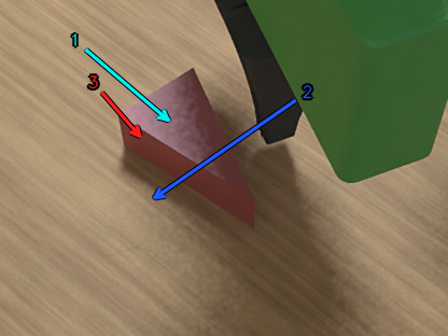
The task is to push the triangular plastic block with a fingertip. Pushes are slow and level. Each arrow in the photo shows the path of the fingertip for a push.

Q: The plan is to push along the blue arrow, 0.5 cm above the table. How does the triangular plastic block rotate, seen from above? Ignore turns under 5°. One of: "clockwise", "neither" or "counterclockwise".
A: clockwise
